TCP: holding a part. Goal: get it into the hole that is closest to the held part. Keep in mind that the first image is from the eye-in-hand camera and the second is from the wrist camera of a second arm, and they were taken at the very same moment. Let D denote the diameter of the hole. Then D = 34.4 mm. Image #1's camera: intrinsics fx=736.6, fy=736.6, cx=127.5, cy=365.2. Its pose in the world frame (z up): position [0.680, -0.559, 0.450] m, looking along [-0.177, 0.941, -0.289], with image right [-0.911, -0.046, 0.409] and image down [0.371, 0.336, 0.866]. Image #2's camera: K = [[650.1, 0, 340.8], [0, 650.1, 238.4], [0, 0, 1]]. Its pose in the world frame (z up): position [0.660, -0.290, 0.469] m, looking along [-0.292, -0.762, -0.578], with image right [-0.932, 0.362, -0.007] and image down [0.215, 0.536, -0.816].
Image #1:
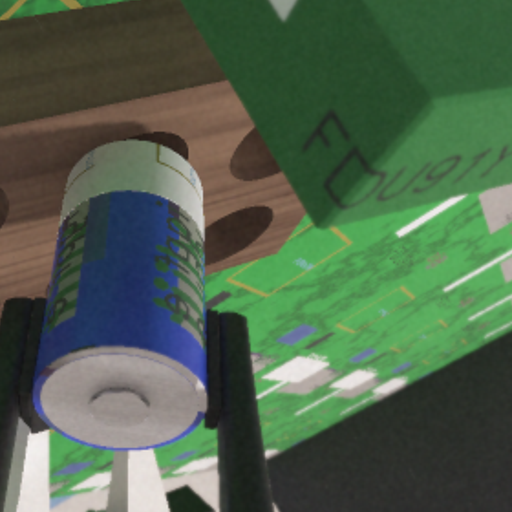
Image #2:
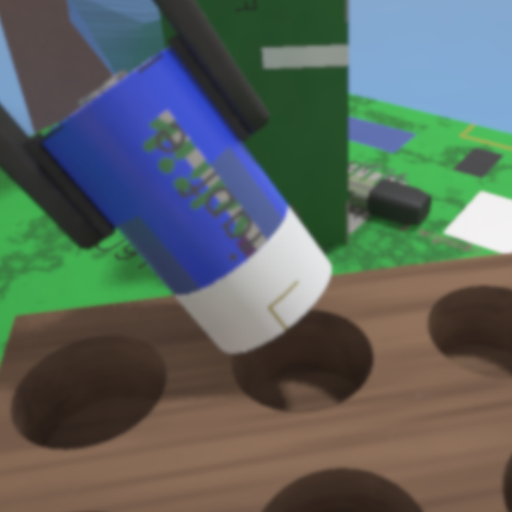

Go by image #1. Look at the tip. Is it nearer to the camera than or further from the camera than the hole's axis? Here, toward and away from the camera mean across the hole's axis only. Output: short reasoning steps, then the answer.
Image #1: tip at (133, 198), hole at (127, 179)
Image #2: tip at (274, 303), hole at (302, 356)
Let g be the gap along the axis, d the offset away from image #1's camera, and s the offset to the right in image #1
s ≈ -0.9 mm
In image #1 it looks 4.6 mm out along the axis: 0.87 g + 0.49 d = 4.6
In image #2 it looks 12.9 mm out along the axis: 0.7 g - 0.59 d + 0.39 s = 12.9
Solving: g = 10.8 mm, d = -9.7 mm
Answer: nearer
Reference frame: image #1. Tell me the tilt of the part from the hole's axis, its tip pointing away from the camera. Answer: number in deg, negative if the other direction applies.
28
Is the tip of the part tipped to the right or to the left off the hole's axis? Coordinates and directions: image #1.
right
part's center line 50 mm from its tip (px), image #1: (122, 359)
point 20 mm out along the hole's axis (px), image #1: (160, 243)
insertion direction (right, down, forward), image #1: [-0.41, -0.87, 0.29]
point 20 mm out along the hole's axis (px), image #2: (299, 292)
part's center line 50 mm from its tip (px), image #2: (140, 134)
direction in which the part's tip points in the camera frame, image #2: [0.54, 0.76, 0.36]
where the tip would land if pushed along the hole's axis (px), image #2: (277, 336)
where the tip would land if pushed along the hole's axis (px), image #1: (115, 163)
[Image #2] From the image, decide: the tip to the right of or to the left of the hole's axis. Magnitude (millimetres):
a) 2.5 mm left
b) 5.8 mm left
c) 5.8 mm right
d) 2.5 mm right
b
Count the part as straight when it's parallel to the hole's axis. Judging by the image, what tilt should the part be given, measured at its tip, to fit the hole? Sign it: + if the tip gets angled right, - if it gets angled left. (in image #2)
-31°
